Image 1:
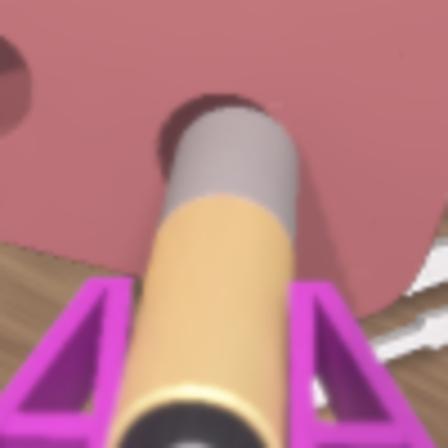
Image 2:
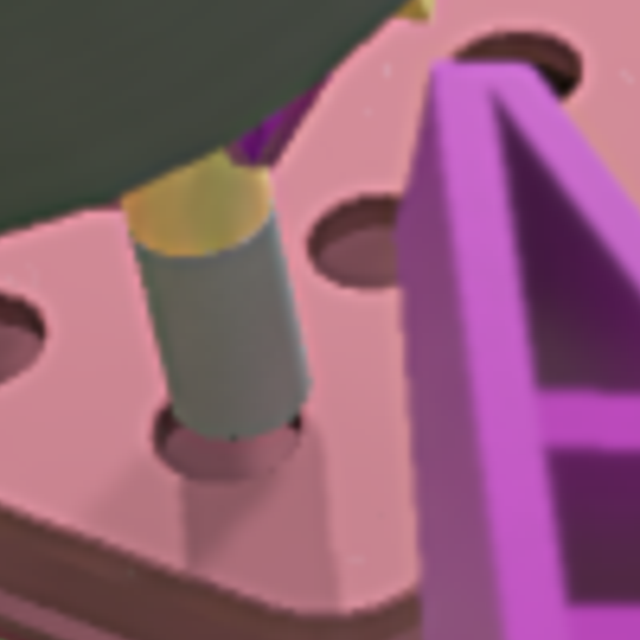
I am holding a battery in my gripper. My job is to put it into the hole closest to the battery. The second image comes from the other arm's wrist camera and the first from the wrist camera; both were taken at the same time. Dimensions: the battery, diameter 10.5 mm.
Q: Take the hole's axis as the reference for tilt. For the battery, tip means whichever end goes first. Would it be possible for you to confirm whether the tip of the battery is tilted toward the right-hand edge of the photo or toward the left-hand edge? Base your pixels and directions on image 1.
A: It is tilted toward the right-hand edge.
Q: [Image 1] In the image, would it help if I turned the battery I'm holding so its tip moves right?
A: No
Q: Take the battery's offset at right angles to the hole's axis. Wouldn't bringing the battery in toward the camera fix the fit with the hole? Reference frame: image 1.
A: No
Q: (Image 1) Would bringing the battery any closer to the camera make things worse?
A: Yes
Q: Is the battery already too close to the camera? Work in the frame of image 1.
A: Yes
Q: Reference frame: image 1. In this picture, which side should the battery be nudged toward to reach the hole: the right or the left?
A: It should be nudged toward the left.
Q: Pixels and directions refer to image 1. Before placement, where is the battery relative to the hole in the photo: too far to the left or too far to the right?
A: It's too far to the right.
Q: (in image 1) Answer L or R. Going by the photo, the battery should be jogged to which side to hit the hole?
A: L
